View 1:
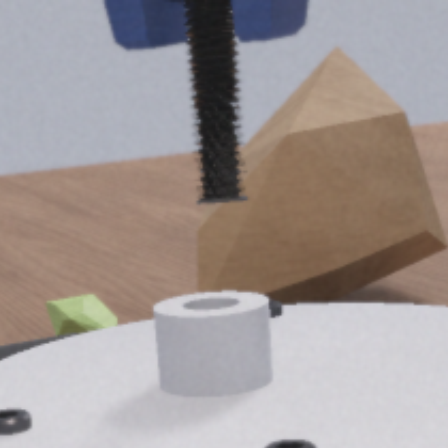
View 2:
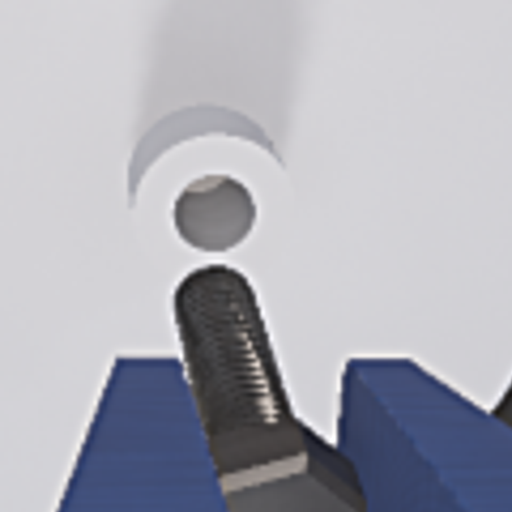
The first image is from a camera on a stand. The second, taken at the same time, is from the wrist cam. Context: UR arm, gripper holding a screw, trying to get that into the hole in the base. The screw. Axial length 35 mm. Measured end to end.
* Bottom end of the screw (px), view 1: (222, 202)
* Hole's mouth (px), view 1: (210, 303)
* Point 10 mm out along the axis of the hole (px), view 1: (206, 236)
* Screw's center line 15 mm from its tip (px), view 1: (215, 97)
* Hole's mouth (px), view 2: (214, 213)
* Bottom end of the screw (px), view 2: (212, 298)
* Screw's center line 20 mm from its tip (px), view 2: (246, 420)
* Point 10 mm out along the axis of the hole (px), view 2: (225, 247)
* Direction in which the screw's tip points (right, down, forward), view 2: [-0.05, -0.45, 0.89]
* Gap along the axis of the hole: 14.3 mm
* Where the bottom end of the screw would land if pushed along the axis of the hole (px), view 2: (198, 246)
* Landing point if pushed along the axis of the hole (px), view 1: (228, 298)

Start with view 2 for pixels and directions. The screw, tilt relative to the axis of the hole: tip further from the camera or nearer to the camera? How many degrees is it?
8 degrees nearer

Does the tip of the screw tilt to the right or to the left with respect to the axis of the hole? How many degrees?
0 degrees

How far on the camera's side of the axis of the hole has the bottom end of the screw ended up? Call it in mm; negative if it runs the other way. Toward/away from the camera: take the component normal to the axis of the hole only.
-3.0

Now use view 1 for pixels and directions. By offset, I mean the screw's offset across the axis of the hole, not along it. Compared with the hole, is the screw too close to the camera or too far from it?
Too far
